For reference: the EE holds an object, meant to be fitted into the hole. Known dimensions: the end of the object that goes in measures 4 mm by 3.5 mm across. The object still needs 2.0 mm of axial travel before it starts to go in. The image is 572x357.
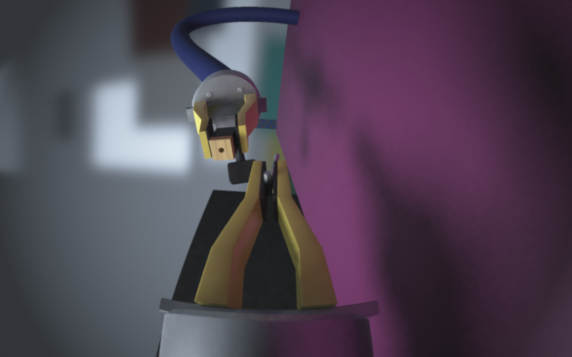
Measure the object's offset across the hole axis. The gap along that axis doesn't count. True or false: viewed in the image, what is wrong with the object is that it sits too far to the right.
True
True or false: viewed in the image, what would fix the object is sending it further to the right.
False
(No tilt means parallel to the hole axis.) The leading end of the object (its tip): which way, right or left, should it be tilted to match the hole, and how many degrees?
Left, 5.4°
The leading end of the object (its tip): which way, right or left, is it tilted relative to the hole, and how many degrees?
Right, 5.4°
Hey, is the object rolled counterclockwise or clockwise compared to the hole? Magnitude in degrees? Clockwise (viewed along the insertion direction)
Can't tell exactly from this view: probably between 37.0 degrees clockwise and 13.0 degrees counterclockwise. A closer look or another angle would help.
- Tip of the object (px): [276, 155]
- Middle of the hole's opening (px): [221, 150]
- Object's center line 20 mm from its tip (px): [273, 172]
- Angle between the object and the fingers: 8.8 degrees
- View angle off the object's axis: 33.3 degrees
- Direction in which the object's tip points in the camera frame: [0.10, -0.63, 0.77]
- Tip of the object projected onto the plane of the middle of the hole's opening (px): [276, 154]
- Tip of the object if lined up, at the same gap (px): [220, 151]
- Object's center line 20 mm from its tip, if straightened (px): [276, 171]
